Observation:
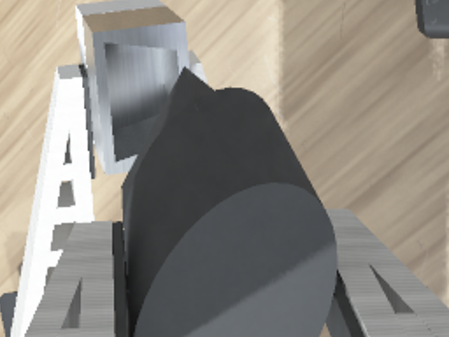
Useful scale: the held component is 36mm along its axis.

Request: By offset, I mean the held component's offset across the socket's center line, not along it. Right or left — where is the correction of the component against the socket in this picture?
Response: Left

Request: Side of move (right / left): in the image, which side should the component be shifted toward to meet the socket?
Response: Left

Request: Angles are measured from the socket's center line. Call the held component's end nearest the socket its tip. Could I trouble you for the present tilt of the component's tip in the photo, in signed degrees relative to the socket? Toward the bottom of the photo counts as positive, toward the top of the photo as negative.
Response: -4°

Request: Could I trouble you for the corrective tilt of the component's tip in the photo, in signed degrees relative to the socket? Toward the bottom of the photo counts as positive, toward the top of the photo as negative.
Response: +4°

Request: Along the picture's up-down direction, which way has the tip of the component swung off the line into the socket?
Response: Upward

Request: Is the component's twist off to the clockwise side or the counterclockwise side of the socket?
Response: clockwise

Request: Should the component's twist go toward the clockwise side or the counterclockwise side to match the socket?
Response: counterclockwise

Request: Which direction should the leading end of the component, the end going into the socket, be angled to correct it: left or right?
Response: left

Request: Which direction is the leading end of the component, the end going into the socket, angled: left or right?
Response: right
